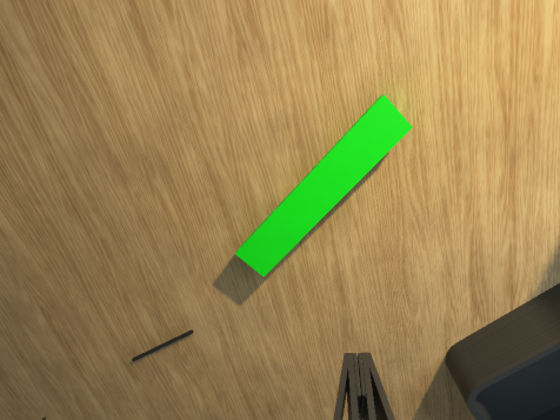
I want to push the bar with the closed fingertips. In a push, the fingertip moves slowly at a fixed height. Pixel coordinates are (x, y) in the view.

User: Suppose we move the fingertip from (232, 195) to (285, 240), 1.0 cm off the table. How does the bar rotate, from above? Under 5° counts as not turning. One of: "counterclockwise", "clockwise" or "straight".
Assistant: counterclockwise
